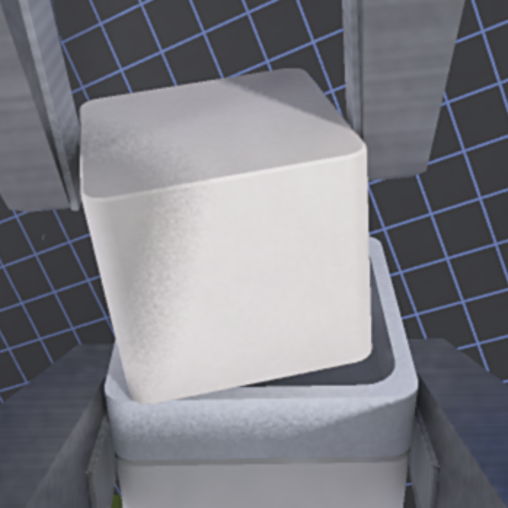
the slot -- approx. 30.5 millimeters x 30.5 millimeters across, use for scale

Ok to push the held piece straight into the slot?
Not yet. Tilt the held piece's rear end 5° right, pivoting on its leading end. Twist it 11° clockwise, as seen from its rear end. Move the held piece 3 mm right and 3 mm away from the camera. Then guide it straight in.

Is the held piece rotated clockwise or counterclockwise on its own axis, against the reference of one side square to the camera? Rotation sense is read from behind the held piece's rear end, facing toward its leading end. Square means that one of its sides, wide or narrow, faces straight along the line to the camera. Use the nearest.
Counterclockwise

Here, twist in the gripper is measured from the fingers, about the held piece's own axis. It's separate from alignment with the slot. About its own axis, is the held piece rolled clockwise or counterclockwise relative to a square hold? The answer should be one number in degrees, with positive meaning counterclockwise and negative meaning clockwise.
+11
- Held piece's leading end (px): (235, 314)
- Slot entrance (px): (260, 306)
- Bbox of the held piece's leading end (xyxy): [118, 240, 377, 410]
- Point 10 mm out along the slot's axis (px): (258, 237)
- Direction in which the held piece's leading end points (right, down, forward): [0.10, 0.83, 0.54]
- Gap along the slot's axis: 1 mm
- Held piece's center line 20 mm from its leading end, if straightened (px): (229, 162)
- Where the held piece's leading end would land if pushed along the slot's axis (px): (235, 323)
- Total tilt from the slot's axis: 5°
